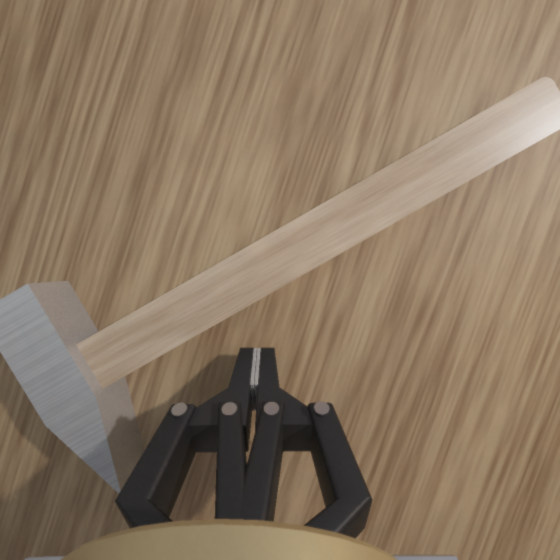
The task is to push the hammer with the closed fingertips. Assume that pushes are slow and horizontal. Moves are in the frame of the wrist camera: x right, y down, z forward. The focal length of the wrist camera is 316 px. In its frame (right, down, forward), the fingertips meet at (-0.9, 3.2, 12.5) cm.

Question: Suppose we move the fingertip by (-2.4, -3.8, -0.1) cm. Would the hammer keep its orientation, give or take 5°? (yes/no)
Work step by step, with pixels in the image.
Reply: The push goes from (258, 360) to (195, 264).
In the image, it goes mostly up.
The center of mass is at (104, 351). Projected to the push's height, it's at (110, 348).
The push's line passes right of the center of mass.
Pushing up, right of the center of mass, turns it counterclockwise.
Answer: no
